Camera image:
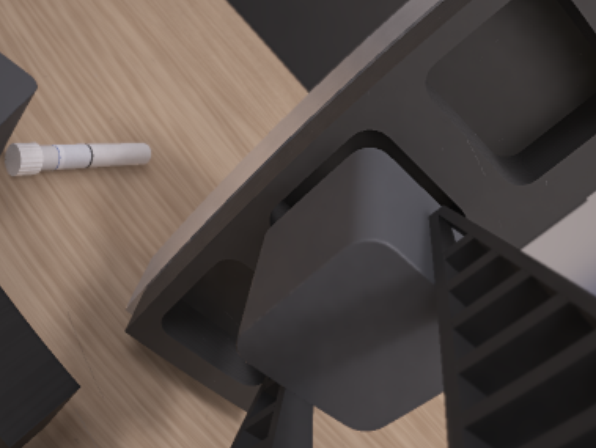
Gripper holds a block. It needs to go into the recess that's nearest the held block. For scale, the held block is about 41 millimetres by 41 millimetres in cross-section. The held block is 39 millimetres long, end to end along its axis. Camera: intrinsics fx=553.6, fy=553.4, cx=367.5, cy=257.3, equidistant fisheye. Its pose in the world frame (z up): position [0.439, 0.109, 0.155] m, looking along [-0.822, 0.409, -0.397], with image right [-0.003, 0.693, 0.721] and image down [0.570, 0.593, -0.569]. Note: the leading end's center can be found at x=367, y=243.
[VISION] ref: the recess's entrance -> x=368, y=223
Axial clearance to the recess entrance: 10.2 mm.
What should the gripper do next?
It's lined up and straight, so push it straight in.
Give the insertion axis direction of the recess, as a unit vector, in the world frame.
[-1.00, 0.00, 0.00]
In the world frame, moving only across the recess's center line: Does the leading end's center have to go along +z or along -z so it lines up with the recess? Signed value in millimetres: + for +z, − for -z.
0.0
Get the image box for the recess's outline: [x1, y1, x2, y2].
[259, 119, 476, 307]
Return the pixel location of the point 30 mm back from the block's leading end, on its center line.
x=367, y=322
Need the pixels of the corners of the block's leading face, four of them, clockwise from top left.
x=254, y=241, x=370, y=136, x=480, y=245, x=365, y=328
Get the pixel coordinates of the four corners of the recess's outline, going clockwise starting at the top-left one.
x=259, y=221, x=370, y=119, x=476, y=225, x=366, y=307
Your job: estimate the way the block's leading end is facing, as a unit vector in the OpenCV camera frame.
[0.00, -0.57, 0.82]
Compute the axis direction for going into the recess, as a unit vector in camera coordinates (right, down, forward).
[0.00, -0.57, 0.82]
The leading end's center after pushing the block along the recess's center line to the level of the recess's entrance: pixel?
x=367, y=222
